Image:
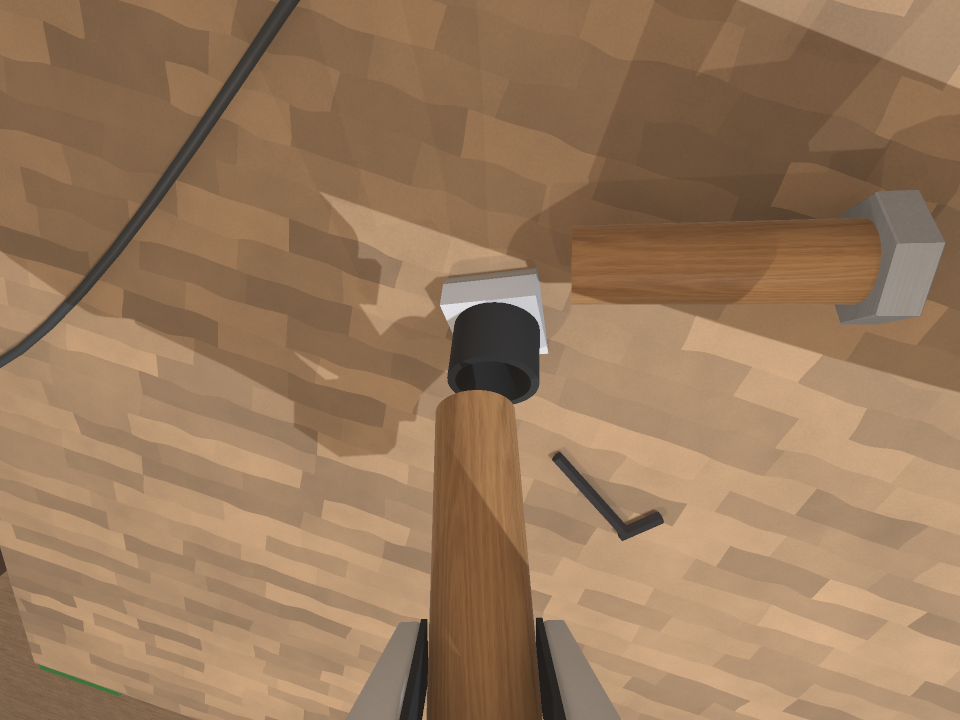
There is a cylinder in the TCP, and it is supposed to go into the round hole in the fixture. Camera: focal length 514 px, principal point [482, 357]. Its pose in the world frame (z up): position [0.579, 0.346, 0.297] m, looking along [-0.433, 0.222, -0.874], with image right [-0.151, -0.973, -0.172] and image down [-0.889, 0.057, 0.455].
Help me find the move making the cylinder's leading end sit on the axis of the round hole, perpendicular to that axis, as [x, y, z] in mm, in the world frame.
[-9.1, -2.9, -4.9]

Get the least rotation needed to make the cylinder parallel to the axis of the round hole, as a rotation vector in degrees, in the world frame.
[-6, -4, -3]

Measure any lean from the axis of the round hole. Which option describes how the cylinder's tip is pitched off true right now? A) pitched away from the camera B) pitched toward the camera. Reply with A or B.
A

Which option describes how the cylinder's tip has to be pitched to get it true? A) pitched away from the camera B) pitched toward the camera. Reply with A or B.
B

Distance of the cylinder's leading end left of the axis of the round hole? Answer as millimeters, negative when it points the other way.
5.4

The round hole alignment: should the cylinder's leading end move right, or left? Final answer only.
Right

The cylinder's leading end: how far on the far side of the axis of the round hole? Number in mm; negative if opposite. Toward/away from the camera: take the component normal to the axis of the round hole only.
-9.3

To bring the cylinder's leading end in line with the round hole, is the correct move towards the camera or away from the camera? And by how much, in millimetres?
Away, 9.3 mm

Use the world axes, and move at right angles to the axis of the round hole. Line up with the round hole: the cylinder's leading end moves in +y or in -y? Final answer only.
-y

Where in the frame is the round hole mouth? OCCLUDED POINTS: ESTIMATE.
[493, 382]

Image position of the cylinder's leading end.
[475, 413]

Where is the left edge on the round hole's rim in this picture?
[455, 379]

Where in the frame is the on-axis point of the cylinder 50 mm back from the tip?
[479, 562]

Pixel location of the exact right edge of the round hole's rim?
[530, 386]

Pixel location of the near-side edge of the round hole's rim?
[495, 361]

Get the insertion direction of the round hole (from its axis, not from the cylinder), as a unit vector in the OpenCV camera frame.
[0.07, -0.82, 0.57]

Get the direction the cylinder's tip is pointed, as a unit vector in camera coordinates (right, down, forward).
[-0.03, -0.77, 0.64]

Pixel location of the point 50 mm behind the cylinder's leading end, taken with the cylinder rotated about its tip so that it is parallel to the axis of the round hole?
[461, 566]

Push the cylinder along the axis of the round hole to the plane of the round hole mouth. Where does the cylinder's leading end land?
[479, 368]
